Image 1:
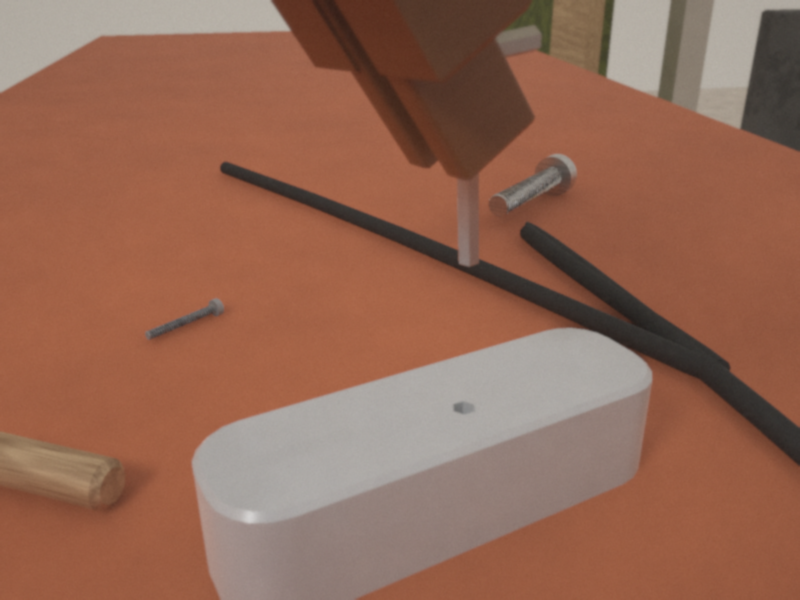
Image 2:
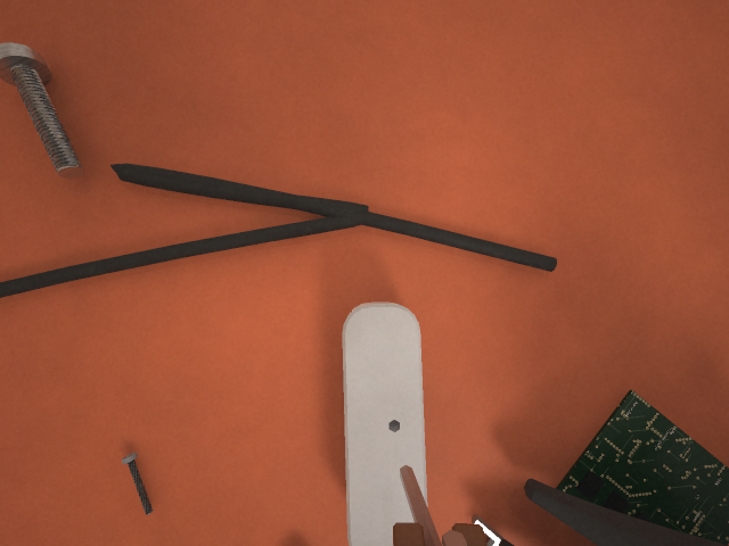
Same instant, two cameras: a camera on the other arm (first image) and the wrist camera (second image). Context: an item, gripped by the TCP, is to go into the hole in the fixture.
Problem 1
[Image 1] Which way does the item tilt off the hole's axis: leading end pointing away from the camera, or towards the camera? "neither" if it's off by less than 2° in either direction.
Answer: Away

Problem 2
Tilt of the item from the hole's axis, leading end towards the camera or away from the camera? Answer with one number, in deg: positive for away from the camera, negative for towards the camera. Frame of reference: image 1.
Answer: 8

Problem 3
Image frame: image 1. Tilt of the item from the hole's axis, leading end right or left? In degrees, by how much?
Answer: 2° right

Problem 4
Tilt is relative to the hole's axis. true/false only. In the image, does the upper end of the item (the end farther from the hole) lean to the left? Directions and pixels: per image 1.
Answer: true
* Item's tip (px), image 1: (468, 261)
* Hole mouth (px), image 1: (463, 407)
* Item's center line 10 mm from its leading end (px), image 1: (468, 212)
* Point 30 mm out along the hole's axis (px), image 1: (468, 271)
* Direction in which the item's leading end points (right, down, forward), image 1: [0.06, 0.84, 0.55]
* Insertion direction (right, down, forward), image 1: [0.01, 0.90, 0.43]
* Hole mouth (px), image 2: (394, 426)
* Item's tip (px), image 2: (405, 471)
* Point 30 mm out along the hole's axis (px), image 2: (404, 467)
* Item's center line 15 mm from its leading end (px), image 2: (419, 511)
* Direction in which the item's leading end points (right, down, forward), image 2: [-0.10, -0.05, 0.99]
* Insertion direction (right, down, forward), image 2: [-0.01, 0.06, 1.00]
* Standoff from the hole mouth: 3.2 cm
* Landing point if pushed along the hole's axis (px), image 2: (394, 426)
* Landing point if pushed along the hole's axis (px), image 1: (463, 407)
